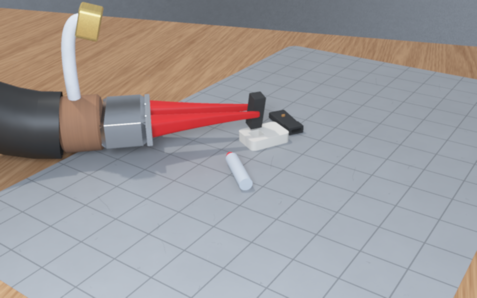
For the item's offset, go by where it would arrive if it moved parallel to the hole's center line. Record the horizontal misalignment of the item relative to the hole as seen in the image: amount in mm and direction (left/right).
3 mm left
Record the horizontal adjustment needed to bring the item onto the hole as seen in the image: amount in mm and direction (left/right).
3 mm right
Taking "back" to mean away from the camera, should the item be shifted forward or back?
forward
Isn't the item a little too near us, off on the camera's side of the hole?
No
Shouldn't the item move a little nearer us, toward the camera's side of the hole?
Yes
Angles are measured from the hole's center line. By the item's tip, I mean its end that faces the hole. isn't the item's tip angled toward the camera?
no
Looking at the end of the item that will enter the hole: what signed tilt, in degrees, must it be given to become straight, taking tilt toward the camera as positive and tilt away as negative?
9°
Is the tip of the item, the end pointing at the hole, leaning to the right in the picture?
No
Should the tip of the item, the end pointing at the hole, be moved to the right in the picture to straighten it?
Yes
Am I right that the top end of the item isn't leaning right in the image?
No
